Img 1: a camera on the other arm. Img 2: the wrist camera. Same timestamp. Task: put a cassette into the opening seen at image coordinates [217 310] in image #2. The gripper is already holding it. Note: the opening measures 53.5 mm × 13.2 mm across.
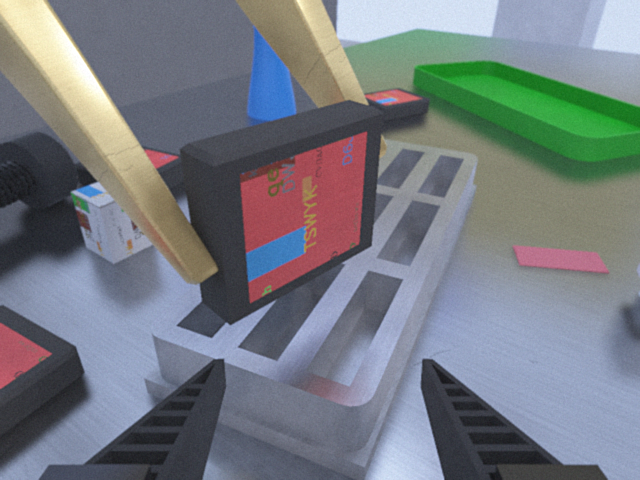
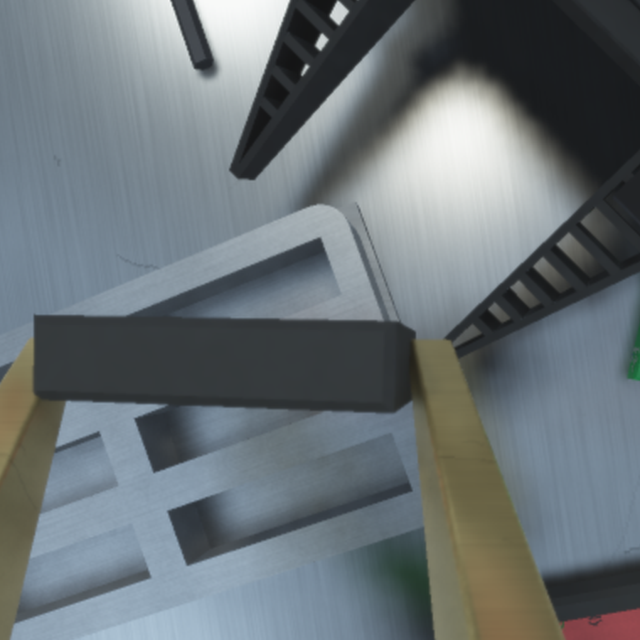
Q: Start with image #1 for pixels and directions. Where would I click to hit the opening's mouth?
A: (360, 319)
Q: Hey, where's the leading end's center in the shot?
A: (294, 275)
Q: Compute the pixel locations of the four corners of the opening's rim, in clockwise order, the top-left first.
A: (368, 270), (403, 279), (349, 386), (305, 371)
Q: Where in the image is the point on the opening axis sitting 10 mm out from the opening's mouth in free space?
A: (362, 294)
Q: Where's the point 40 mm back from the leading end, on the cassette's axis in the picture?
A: (292, 140)
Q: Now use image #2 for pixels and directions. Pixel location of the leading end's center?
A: (276, 361)
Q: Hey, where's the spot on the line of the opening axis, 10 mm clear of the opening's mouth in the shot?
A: (203, 307)
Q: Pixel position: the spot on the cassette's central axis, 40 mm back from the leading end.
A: (212, 362)
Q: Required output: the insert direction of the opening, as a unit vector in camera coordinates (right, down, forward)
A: [0.19, -0.05, 0.98]
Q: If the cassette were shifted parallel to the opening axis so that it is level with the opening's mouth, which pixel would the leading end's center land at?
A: (298, 361)
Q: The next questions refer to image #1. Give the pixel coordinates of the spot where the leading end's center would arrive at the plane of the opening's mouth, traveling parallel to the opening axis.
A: (295, 330)
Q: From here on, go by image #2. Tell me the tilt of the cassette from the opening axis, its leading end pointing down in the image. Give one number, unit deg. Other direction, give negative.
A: 0.0
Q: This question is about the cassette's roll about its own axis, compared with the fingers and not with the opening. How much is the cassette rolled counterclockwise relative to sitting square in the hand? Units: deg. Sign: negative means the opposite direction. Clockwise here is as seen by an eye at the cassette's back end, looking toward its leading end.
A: -1.2
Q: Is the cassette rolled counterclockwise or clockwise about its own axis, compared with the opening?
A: clockwise
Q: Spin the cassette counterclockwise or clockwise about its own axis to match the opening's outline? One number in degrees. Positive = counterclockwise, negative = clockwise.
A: 21.7
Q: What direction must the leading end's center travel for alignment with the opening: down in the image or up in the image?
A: up
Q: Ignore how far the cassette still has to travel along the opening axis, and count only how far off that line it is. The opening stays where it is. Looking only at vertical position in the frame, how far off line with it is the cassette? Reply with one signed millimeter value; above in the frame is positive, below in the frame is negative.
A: -11 mm
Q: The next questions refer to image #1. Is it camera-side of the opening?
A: Yes.
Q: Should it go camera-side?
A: No.
